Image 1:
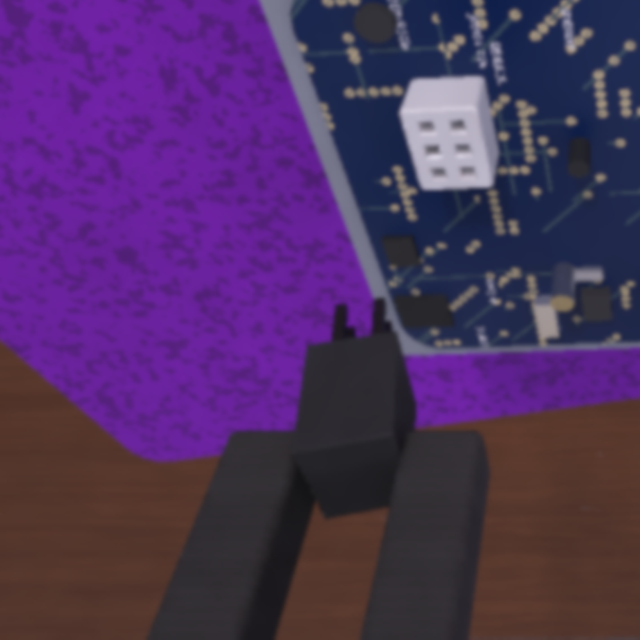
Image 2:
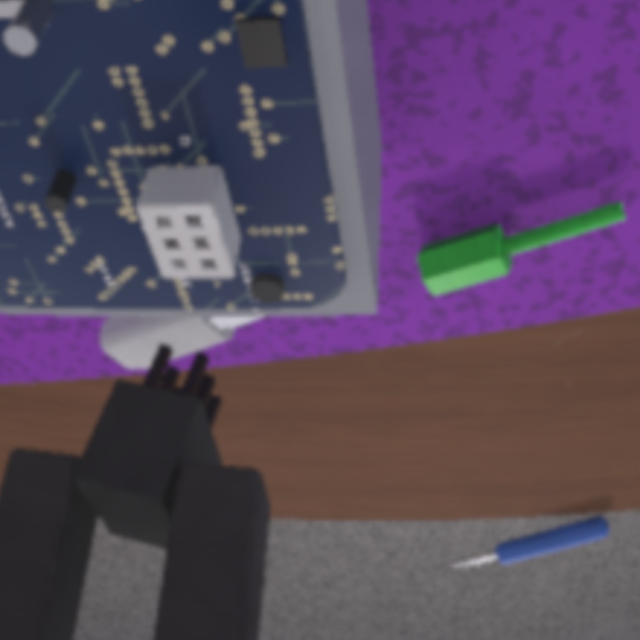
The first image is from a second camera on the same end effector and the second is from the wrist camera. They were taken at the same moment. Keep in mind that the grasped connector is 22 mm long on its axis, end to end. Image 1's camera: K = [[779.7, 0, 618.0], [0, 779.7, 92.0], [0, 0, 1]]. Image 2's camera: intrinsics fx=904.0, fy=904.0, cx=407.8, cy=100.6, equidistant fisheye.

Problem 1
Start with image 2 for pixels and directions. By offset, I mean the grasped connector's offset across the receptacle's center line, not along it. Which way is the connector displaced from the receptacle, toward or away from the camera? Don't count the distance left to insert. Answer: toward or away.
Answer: toward
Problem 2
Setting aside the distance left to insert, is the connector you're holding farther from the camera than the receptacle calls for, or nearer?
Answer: Nearer
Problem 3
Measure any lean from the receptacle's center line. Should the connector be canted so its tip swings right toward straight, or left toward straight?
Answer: Left
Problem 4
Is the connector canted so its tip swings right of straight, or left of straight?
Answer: Right
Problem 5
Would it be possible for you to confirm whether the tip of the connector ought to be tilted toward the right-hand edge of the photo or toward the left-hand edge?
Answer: It ought to be tilted toward the left-hand edge.
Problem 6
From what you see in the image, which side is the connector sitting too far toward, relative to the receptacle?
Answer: The right
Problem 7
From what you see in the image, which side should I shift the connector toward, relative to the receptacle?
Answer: The left
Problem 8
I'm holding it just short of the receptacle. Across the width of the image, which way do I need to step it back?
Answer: To the left.
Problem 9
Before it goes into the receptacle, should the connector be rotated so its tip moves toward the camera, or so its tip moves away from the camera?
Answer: It should be rotated so its tip moves away from the camera.
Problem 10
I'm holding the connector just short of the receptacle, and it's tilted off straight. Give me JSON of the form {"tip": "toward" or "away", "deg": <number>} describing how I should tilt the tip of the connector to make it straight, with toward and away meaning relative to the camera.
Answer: {"tip": "away", "deg": 3.4}
